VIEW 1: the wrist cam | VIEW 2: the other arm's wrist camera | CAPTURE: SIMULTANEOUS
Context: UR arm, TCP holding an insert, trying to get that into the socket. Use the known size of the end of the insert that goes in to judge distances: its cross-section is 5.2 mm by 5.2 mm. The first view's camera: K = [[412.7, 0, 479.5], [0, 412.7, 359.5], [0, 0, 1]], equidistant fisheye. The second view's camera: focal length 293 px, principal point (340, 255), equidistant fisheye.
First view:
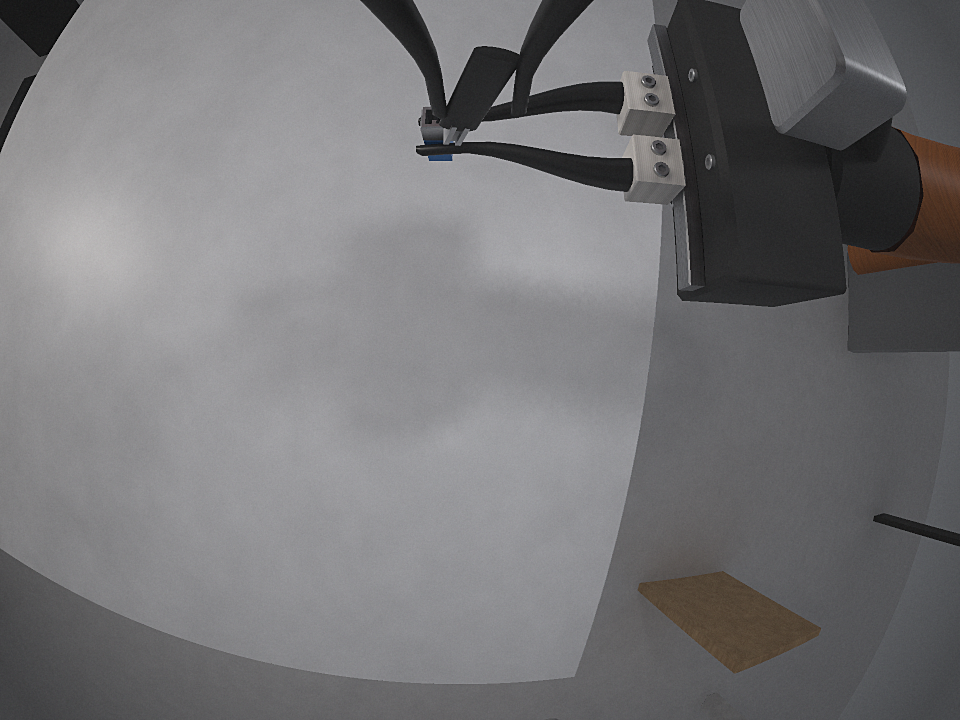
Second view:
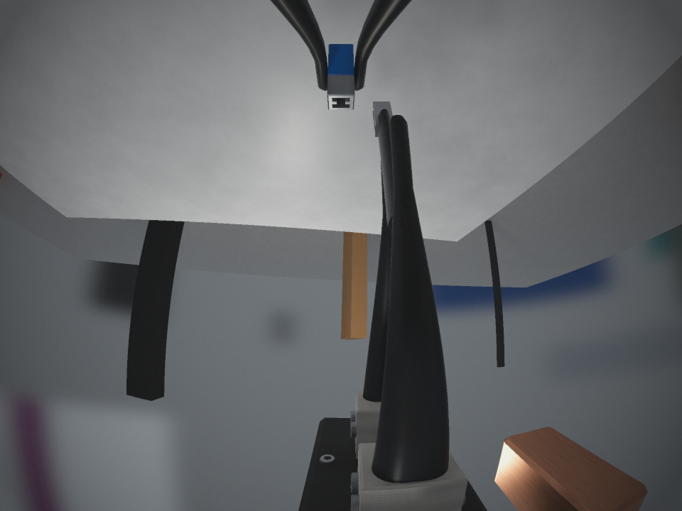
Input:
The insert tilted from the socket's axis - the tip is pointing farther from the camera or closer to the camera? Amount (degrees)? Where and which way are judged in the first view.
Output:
farther, 3.5°
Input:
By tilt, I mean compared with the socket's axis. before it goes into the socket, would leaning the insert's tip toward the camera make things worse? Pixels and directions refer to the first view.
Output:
no
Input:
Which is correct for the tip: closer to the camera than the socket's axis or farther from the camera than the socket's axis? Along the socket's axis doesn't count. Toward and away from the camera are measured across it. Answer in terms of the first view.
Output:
closer
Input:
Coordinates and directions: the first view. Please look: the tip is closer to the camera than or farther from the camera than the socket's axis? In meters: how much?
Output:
closer, 0.013 m
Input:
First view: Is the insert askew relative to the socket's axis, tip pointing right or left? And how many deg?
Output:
left, 17.2°
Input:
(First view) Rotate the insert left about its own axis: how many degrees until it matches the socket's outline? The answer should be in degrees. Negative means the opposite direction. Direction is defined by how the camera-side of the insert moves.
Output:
3.2
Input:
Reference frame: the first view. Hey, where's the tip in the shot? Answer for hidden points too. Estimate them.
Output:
(451, 138)
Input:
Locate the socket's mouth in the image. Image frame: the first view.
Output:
(434, 116)
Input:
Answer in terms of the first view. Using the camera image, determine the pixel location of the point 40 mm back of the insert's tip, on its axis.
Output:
(495, 58)
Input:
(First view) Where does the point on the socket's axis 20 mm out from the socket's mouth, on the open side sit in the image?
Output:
(427, 81)
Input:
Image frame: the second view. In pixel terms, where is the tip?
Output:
(381, 107)
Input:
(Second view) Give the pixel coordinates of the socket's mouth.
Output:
(341, 103)
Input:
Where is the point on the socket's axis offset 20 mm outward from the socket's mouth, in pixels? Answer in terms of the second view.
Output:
(341, 155)
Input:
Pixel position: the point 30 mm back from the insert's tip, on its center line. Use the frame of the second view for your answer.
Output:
(391, 182)
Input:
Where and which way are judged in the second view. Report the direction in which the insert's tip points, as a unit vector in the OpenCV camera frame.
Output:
[0.00, -0.91, 0.41]
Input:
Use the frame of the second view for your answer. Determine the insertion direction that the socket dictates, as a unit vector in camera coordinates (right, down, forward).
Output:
[0.00, -0.99, 0.11]
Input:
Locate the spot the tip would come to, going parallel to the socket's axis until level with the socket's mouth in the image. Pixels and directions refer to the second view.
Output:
(379, 92)
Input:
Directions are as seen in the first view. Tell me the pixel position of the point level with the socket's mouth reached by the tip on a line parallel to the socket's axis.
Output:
(452, 147)
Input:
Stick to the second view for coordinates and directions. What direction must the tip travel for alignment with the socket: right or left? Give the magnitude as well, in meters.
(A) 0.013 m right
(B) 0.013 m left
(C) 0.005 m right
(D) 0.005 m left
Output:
B
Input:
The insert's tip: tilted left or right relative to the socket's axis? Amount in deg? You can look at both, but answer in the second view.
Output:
left, 1.5°
